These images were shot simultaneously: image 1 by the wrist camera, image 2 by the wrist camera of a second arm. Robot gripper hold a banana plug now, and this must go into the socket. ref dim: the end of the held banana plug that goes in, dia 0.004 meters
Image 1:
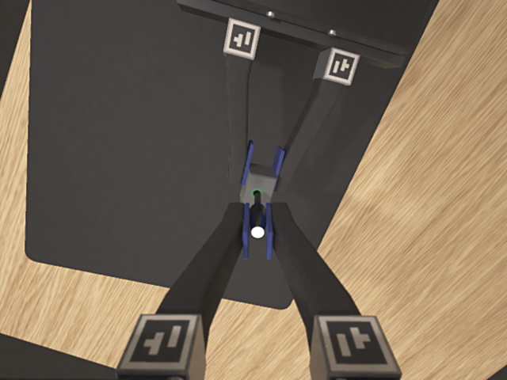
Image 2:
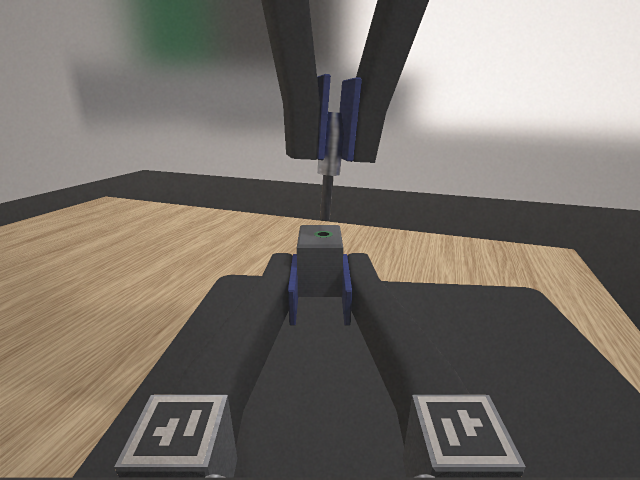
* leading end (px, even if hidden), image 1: (257, 195)
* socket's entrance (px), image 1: (256, 193)
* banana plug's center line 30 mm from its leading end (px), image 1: (257, 221)
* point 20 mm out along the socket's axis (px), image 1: (259, 208)
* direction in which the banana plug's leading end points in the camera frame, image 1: [0.01, -0.43, 0.90]
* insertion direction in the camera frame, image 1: [-0.07, -0.40, 0.91]
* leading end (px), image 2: (324, 220)
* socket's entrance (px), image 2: (323, 234)
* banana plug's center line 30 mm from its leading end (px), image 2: (331, 140)
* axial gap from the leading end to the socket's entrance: 6.5 mm
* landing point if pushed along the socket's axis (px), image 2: (324, 235)
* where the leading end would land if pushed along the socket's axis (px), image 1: (256, 190)

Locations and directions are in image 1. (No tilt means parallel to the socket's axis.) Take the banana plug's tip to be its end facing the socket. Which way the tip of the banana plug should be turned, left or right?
It should be turned to the left.
